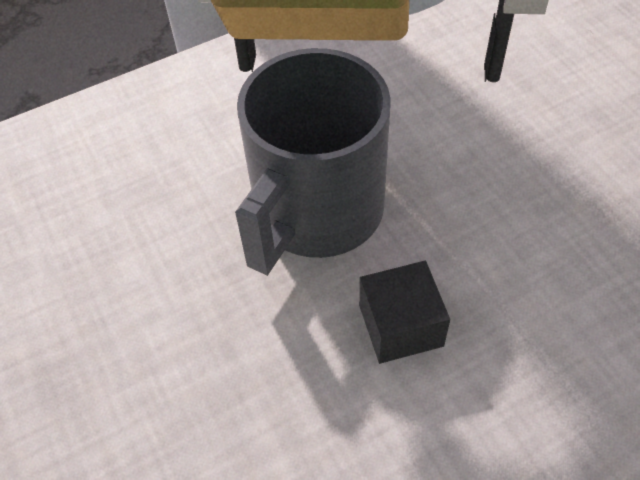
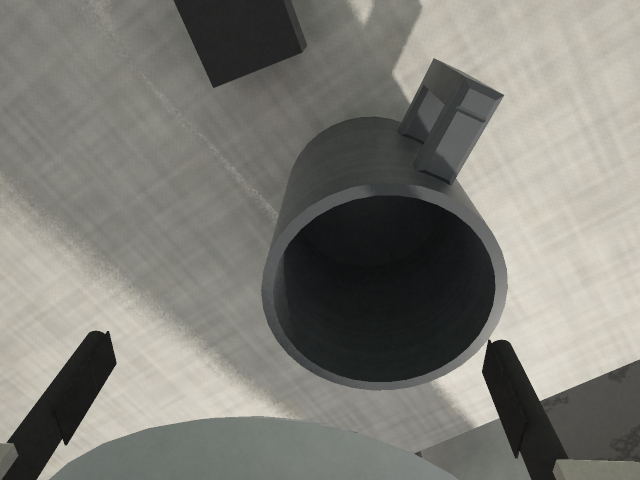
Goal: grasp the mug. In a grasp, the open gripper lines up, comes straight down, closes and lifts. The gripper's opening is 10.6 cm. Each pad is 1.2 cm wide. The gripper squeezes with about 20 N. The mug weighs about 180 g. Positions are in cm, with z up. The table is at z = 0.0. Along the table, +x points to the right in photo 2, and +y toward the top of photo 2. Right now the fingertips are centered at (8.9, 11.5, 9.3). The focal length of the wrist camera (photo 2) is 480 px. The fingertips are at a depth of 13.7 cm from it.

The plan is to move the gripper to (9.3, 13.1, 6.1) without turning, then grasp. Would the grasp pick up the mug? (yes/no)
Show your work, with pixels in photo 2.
Open fingertips: (157, 246) and (479, 251)
Their height above the table: 6.1 cm
Way in: a finger hits the mug at (502, 265).
Answer: no
